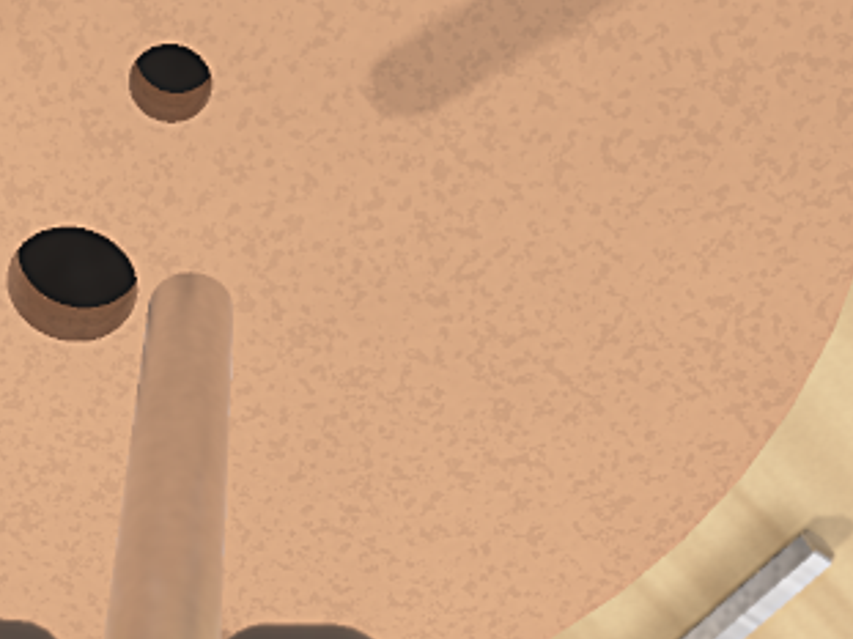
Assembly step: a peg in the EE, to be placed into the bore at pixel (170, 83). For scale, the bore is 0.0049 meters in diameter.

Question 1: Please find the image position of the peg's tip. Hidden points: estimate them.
(191, 306)
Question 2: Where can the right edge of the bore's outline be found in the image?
(211, 90)
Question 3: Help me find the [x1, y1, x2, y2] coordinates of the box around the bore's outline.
[128, 43, 212, 122]
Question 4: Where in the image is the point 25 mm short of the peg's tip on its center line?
(168, 571)
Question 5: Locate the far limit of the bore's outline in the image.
(164, 122)
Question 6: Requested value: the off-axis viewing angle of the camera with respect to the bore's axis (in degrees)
23°
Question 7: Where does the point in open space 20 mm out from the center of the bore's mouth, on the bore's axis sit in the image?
(139, 245)
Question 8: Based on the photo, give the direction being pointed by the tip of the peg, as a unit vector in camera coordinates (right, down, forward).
[0.06, -0.52, 0.85]
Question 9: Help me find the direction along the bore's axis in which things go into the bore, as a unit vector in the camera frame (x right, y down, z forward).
[0.09, -0.57, 0.82]
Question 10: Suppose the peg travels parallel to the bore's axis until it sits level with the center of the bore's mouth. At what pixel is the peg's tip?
(205, 195)
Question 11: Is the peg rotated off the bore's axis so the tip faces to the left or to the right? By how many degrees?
left, 1°
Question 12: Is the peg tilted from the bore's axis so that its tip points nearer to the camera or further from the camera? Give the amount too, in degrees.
further, 4°
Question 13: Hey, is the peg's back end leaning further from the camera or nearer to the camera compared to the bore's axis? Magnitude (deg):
nearer, 4°
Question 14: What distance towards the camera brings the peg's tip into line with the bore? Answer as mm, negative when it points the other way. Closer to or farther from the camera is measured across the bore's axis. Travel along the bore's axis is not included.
6.8
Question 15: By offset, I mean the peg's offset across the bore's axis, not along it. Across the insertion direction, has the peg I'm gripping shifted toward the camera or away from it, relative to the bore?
It has shifted away from the camera.
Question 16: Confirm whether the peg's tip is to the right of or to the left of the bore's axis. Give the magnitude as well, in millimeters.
right, 3.1 mm
